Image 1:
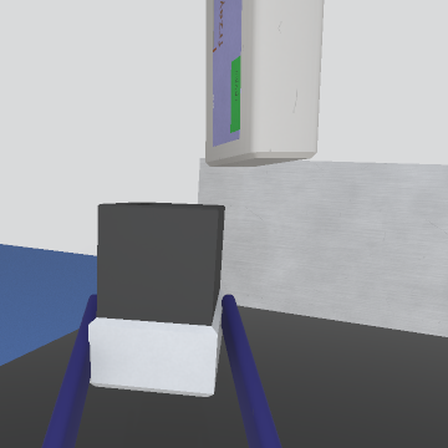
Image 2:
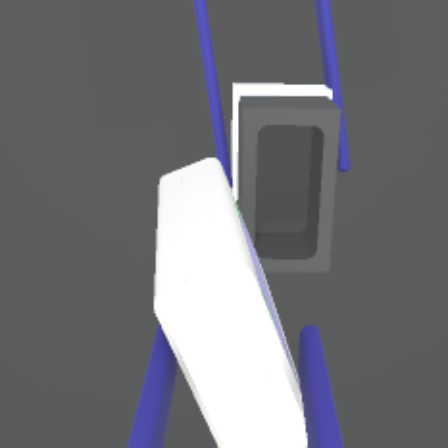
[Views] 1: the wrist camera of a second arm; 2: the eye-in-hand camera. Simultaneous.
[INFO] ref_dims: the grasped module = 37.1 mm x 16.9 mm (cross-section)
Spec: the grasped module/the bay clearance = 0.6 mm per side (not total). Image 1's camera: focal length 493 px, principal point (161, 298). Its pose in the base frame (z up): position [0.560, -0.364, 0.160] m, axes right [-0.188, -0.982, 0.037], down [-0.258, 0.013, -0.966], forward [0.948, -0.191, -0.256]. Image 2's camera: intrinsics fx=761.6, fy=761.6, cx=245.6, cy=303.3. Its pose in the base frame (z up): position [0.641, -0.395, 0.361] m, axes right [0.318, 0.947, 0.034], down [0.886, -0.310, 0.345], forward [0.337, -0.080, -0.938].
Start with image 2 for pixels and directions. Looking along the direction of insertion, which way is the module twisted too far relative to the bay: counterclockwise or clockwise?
counterclockwise

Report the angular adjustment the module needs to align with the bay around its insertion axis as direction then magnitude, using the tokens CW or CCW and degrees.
CW 22

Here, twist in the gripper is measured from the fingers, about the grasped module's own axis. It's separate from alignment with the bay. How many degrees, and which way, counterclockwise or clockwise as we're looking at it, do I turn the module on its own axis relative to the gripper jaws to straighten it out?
22 degrees clockwise

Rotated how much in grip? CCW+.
+22°

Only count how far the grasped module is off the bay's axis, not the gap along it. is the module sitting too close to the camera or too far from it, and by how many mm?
too far from the camera, 2.5 mm

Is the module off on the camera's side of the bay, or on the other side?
the other side

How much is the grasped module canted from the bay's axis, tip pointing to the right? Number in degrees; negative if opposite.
-3

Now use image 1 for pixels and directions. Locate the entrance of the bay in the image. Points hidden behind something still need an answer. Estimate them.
(171, 204)

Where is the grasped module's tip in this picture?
(255, 162)

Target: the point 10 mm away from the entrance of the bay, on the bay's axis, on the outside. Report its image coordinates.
(173, 165)

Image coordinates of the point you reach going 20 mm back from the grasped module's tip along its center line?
(256, 82)

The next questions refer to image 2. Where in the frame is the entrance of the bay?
(288, 194)

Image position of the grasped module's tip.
(212, 229)

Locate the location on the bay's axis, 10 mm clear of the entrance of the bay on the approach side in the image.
(291, 204)

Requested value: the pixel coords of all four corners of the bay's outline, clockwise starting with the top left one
(257, 124), (324, 125), (316, 259), (253, 258)

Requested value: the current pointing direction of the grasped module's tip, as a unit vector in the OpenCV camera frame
[-0.09, -0.39, 0.92]

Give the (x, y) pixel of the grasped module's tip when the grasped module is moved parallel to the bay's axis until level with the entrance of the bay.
(212, 216)

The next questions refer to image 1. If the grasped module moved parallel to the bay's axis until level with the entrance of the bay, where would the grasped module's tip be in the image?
(251, 207)

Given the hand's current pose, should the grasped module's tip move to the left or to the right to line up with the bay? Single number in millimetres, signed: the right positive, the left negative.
-21.4

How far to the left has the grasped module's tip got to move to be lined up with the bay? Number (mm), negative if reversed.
+21.4

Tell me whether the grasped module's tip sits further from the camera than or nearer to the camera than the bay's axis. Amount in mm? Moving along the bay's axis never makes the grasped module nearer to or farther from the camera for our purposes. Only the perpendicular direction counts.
Further, 5.5 mm

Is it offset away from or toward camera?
Away
